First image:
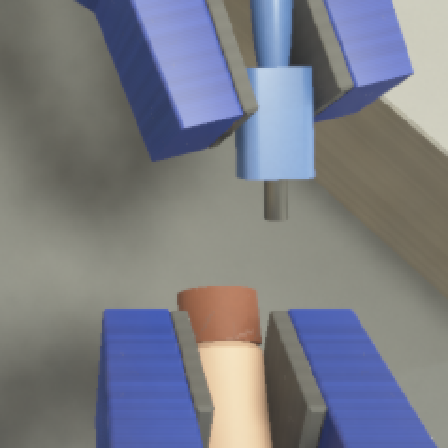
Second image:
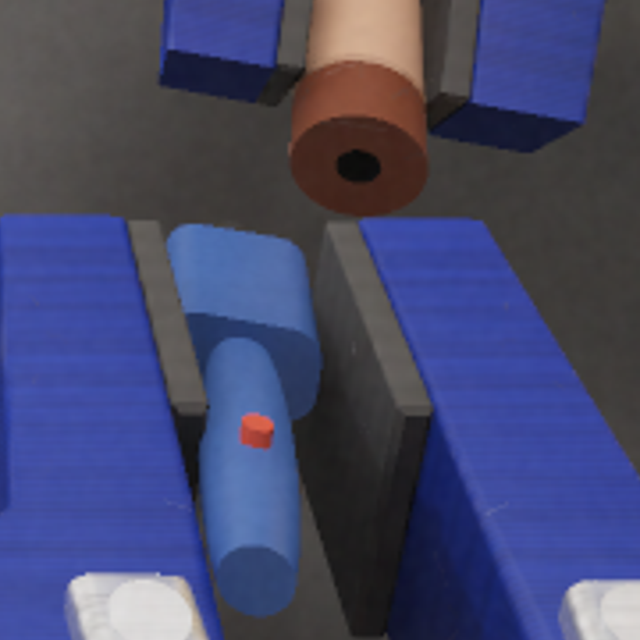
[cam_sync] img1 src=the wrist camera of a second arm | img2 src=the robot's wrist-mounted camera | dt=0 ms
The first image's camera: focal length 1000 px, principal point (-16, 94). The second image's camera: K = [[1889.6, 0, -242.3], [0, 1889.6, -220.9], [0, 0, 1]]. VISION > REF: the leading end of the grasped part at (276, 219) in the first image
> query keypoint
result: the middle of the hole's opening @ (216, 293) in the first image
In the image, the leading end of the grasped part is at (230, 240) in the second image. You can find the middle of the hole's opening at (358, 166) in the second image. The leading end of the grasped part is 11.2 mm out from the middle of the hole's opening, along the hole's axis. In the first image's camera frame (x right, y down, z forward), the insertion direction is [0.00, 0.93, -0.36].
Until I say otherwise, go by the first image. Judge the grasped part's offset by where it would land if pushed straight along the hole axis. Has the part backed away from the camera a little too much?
Yes
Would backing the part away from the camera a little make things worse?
Yes
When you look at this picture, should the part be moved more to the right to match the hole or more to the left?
left
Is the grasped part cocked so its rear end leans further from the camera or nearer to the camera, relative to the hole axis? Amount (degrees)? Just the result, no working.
21° nearer
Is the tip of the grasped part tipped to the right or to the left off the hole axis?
left
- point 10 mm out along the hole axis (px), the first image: (210, 225)
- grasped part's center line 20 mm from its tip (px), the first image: (273, 86)
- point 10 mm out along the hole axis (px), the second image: (358, 248)
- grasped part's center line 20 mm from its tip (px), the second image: (238, 348)
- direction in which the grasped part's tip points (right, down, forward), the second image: [0.21, -0.16, 0.96]
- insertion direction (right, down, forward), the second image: [0.26, -0.50, 0.82]
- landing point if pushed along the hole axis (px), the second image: (237, 151)
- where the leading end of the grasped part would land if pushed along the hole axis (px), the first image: (284, 294)
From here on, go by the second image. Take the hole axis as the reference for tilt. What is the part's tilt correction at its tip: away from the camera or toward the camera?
The tip needs 21° toward the camera.
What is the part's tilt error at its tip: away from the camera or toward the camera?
The tip is off by 21° away from the camera.
